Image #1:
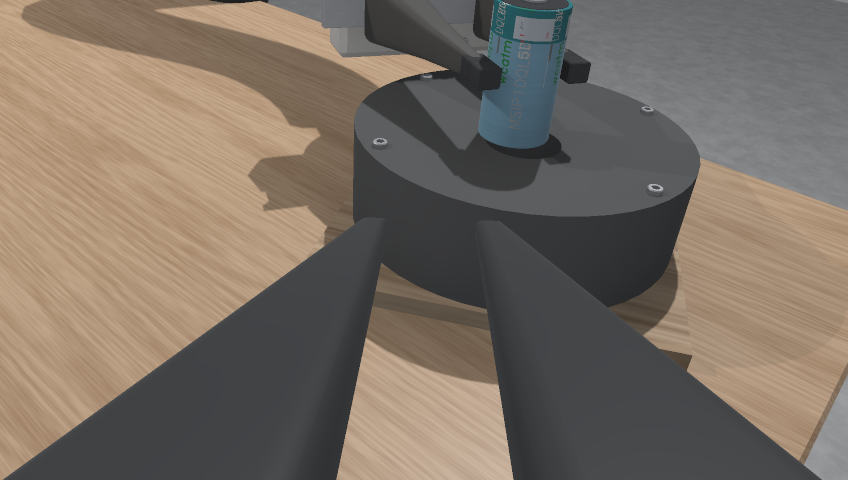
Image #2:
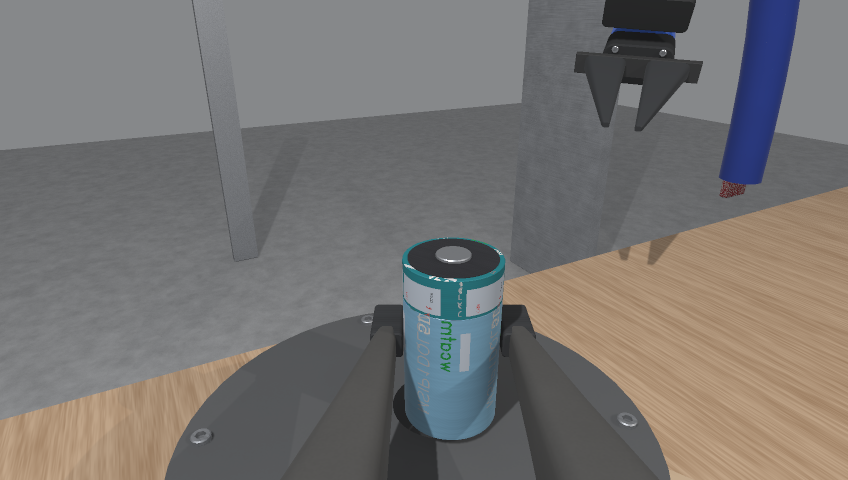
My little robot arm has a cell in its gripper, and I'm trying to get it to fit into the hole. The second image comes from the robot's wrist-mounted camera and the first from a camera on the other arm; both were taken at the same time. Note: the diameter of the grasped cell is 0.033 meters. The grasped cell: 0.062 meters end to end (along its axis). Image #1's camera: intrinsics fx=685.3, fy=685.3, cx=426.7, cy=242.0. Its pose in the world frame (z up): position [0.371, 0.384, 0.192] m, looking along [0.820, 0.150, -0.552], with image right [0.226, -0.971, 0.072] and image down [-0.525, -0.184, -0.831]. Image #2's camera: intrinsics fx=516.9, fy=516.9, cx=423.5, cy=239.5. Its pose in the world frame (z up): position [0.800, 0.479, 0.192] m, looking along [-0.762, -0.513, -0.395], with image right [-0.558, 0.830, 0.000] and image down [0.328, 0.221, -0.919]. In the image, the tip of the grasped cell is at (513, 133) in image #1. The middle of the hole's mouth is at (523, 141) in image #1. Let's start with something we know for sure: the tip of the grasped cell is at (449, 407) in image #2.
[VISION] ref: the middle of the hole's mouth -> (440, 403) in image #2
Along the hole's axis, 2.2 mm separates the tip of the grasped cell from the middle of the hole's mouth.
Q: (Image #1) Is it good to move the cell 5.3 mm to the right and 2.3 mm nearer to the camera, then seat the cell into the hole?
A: Yes. It's already straight, so go ahead.
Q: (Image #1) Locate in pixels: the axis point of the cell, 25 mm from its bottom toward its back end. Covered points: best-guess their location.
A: (521, 82)
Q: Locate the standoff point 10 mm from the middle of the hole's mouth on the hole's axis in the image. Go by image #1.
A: (526, 121)
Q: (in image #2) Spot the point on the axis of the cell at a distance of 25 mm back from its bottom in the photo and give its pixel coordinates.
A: (451, 350)
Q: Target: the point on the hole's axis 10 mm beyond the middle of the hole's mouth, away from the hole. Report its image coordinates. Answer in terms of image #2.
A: (440, 381)
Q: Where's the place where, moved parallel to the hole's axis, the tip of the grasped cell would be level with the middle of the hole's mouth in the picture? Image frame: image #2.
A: (449, 411)
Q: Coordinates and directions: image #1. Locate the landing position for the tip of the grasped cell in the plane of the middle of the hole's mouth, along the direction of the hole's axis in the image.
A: (512, 137)
